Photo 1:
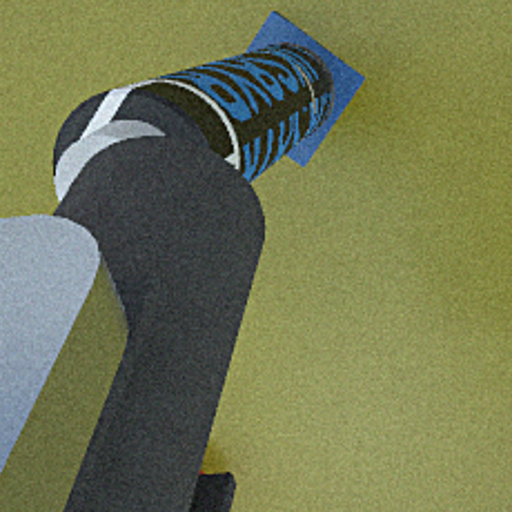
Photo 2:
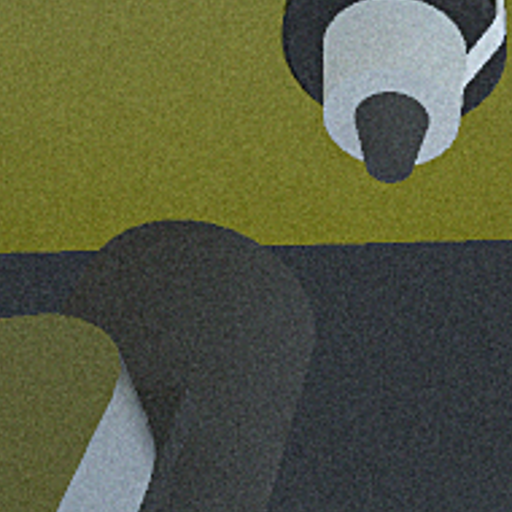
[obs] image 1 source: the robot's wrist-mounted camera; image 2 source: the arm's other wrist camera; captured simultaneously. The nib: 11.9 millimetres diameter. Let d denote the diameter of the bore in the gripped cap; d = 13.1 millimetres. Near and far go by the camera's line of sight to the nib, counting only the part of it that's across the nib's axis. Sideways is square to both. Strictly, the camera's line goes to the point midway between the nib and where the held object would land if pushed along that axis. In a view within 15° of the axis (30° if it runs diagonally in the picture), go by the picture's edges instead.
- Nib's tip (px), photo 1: (84, 196)
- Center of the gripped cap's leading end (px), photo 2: (199, 318)
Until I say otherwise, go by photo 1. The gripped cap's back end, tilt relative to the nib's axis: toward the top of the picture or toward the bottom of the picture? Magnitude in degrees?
18.4° down
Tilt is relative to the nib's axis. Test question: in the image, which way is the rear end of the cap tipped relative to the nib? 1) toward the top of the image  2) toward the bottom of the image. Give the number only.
2
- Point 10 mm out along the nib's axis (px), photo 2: (384, 268)
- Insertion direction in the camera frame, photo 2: [-0.04, -0.81, 0.58]
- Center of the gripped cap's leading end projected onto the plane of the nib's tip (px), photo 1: (213, 186)
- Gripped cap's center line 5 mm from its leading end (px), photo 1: (155, 252)
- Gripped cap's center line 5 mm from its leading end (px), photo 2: (180, 360)
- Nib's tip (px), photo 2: (389, 167)
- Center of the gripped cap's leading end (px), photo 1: (170, 217)
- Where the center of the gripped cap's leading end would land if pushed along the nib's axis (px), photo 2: (222, 182)
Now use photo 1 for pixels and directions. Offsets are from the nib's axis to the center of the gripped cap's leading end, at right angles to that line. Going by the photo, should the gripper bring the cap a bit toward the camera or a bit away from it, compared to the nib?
A bit away from the camera, 12 mm.
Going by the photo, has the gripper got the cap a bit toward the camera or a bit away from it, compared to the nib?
A bit toward the camera, 12 mm.
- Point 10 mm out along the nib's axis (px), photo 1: (38, 220)
